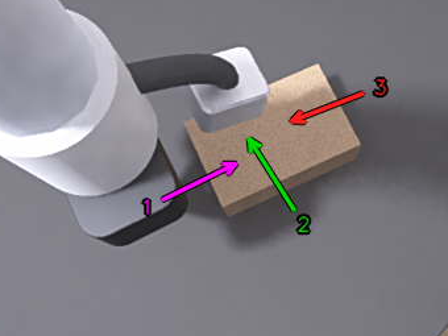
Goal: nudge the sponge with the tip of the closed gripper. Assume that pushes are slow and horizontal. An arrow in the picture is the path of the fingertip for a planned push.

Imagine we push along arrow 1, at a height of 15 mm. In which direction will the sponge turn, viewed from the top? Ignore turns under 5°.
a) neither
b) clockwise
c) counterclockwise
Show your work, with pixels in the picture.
The push goes from [163, 199] to [235, 164].
In the picture, it goes mostly right.
The center of mass is at [272, 141].
The push's line passes through the center of mass.
Pushing right, through the center of mass, slides it with almost no turn.
Answer: a
